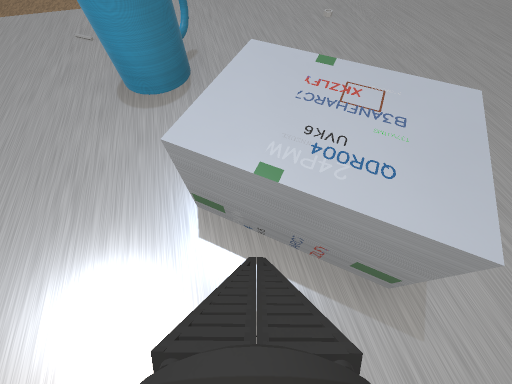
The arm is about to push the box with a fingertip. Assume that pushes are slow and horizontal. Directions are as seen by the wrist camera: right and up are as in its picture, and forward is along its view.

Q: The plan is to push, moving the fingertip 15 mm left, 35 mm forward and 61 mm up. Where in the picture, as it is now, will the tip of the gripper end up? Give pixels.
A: (234, 161)

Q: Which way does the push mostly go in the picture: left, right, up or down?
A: up

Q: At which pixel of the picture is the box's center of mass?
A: (316, 157)

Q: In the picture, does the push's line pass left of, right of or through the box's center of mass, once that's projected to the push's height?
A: Left of it

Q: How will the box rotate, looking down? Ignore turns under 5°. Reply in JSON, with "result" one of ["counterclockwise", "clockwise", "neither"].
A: {"result": "clockwise"}

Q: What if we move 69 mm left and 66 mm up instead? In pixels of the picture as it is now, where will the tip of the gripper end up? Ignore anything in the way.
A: (121, 141)

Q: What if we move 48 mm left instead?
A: (163, 270)

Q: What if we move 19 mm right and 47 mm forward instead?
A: (282, 247)

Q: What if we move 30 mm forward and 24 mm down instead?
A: (256, 290)

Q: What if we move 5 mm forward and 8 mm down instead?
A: (256, 281)

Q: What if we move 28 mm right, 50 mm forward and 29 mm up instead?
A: (293, 207)
